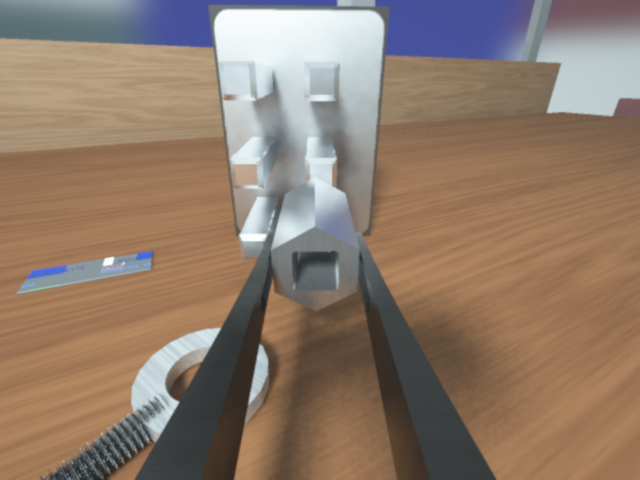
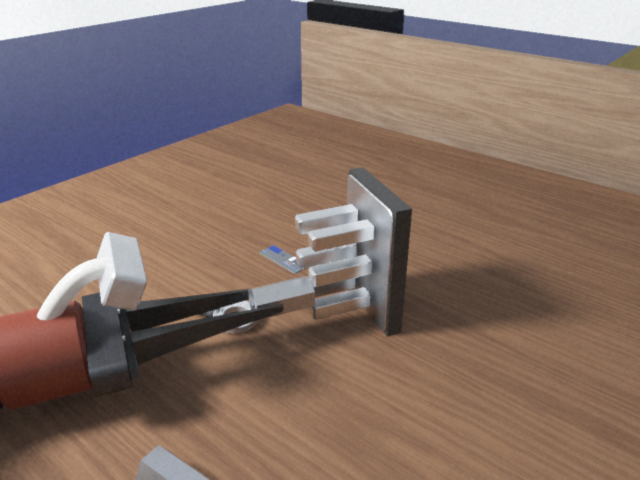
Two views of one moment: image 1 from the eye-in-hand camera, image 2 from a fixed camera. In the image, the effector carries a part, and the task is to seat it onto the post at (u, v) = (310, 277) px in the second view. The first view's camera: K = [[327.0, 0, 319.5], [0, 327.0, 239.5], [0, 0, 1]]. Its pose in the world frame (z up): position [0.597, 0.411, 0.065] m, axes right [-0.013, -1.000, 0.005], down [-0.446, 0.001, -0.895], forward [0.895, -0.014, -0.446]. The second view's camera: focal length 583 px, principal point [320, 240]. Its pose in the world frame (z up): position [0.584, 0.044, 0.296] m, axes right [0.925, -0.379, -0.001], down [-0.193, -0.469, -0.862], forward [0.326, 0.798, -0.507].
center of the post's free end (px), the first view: [321, 174]
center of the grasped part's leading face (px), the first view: [315, 209]
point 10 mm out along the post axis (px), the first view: [321, 182]
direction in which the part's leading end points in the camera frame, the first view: [-0.01, -0.45, 0.90]
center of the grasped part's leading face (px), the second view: [309, 291]
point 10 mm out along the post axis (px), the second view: [299, 280]
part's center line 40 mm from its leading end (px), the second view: [263, 302]
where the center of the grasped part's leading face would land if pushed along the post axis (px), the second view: [309, 291]
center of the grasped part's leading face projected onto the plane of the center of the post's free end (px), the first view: [315, 209]

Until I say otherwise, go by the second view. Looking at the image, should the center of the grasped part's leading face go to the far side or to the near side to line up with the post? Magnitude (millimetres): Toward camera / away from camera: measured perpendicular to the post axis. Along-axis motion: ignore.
near side, 10.6 mm

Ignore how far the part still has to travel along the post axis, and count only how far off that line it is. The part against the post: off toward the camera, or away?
away

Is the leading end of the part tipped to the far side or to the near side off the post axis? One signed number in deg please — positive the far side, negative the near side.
0

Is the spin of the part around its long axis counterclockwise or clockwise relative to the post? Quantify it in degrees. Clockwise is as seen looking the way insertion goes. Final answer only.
counterclockwise, 1 degree

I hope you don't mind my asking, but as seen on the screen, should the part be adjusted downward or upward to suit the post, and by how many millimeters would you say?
Upward, 10.5 mm

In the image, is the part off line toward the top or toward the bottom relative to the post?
Toward the bottom

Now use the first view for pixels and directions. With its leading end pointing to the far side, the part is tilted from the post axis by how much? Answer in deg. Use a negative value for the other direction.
0
